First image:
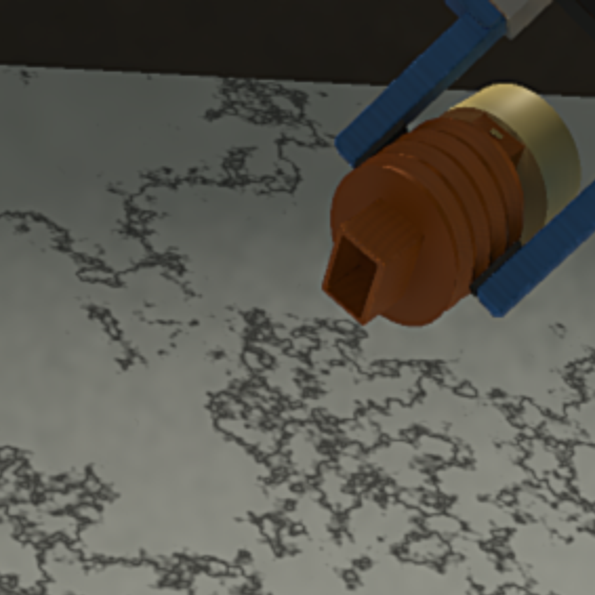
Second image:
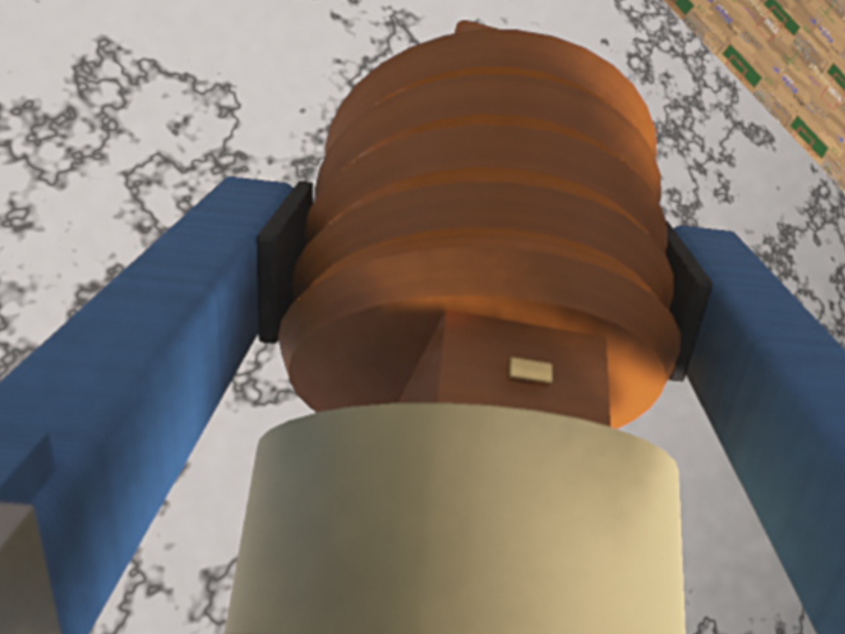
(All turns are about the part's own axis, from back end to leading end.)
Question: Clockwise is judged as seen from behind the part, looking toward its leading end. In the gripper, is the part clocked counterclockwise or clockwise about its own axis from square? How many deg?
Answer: 9° clockwise

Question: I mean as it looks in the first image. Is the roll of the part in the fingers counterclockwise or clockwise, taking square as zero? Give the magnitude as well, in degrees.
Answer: 9° counterclockwise

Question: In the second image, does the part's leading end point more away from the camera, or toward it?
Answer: away

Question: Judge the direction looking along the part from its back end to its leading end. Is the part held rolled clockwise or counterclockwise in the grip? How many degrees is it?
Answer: 9° clockwise

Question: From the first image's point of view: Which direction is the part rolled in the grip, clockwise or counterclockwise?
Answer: counterclockwise
